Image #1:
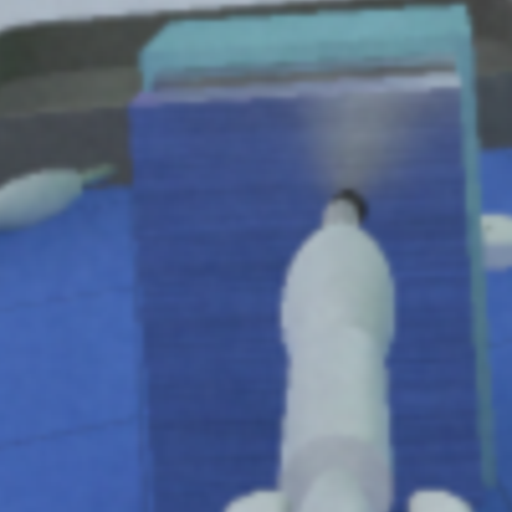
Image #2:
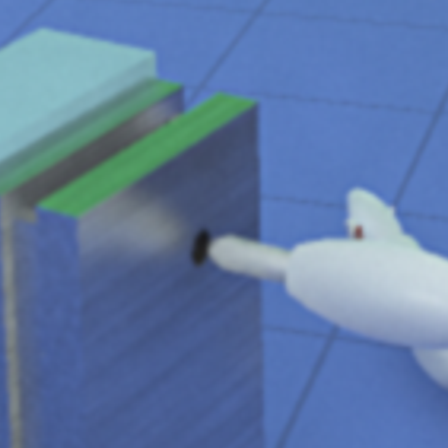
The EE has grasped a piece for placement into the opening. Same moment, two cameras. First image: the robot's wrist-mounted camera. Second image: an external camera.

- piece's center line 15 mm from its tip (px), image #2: (323, 276)
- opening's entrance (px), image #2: (201, 248)
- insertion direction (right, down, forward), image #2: [-0.76, -0.11, 0.64]
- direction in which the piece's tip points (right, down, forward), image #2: [-0.80, -0.10, 0.59]
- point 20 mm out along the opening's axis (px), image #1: (337, 281)
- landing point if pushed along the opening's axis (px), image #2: (198, 244)
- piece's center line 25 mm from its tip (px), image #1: (338, 308)
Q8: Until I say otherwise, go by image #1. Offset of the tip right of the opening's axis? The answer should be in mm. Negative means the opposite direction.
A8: -0.9
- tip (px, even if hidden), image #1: (340, 211)
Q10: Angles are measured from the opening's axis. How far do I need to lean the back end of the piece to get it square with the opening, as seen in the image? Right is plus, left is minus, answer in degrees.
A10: -3°
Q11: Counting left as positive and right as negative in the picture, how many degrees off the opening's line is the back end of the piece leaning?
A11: -3°
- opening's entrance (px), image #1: (348, 209)
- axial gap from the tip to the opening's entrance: 2.4 mm
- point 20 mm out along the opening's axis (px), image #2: (343, 287)
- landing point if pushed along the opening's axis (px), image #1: (341, 203)
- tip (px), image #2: (214, 249)
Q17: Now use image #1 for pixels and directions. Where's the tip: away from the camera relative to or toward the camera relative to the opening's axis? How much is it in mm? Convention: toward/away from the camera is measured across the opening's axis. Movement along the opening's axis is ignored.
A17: toward, 0.6 mm
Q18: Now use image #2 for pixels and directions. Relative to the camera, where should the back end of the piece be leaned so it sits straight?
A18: Toward the camera
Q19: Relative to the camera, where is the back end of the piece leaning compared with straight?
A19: Away from the camera
